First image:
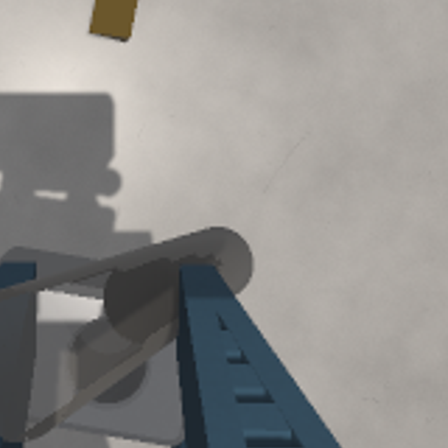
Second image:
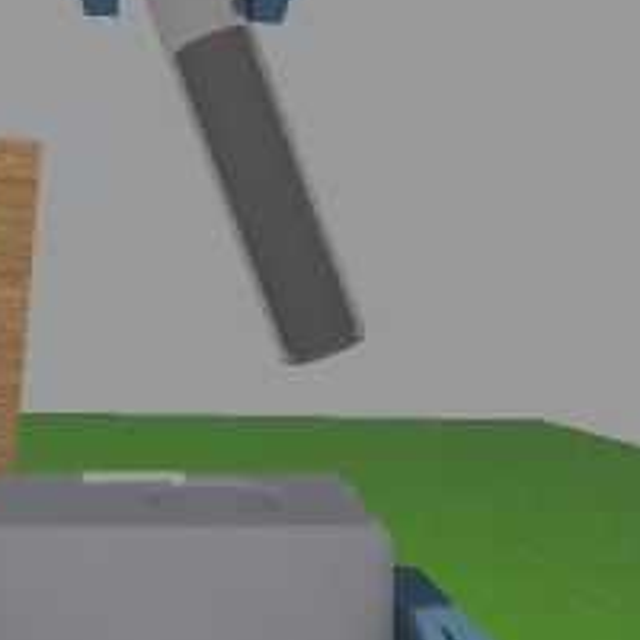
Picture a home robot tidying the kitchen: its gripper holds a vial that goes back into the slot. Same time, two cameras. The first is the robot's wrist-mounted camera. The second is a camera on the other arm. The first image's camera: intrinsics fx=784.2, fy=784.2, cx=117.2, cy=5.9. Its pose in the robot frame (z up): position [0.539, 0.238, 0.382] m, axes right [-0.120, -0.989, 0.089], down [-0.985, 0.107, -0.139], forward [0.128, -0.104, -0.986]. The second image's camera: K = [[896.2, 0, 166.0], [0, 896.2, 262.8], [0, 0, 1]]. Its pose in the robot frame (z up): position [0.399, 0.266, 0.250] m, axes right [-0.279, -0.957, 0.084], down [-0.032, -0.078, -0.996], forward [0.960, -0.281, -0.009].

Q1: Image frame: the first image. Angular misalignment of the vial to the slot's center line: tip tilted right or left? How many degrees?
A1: 21° right

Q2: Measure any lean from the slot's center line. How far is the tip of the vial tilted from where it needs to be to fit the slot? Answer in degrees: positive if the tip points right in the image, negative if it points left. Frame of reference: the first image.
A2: +21°

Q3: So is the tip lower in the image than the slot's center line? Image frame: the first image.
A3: No

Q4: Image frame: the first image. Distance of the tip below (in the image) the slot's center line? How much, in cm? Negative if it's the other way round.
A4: -2.07

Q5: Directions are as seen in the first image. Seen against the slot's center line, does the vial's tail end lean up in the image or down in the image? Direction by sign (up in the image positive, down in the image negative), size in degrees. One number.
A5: 2

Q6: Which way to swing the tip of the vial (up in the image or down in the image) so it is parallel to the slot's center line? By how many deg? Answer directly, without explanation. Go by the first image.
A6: 2° up

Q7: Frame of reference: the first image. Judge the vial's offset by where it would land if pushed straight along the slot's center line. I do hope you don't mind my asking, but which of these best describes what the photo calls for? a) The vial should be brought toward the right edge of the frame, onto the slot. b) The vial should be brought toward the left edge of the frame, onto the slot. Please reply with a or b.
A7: b

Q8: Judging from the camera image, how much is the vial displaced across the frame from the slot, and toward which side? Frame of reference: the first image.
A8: 20.1 mm toward the right
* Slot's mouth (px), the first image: (108, 362)
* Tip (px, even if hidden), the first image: (220, 261)
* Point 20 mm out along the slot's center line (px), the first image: (107, 397)
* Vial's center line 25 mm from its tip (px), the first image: (183, 279)
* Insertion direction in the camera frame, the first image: [-0.01, 0.16, 0.99]
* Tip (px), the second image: (325, 350)
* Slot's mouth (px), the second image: (212, 495)
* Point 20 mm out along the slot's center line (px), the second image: (212, 312)
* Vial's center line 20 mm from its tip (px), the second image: (273, 212)
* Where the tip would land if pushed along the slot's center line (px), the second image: (325, 450)
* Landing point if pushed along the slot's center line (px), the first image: (211, 250)

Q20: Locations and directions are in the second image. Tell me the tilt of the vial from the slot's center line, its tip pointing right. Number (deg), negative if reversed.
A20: 20

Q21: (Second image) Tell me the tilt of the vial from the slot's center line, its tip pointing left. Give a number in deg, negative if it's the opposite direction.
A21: -20
